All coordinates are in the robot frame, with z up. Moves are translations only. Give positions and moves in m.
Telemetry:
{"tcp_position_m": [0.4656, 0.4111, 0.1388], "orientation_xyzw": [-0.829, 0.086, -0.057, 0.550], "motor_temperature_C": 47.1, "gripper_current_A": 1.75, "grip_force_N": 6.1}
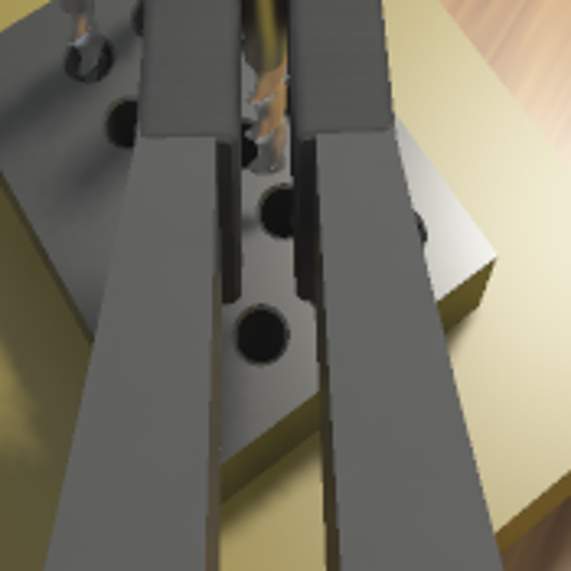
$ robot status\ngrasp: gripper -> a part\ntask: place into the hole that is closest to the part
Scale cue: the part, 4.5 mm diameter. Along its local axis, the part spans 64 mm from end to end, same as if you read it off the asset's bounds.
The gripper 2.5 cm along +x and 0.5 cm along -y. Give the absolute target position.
[0.4906, 0.4061, 0.1388]
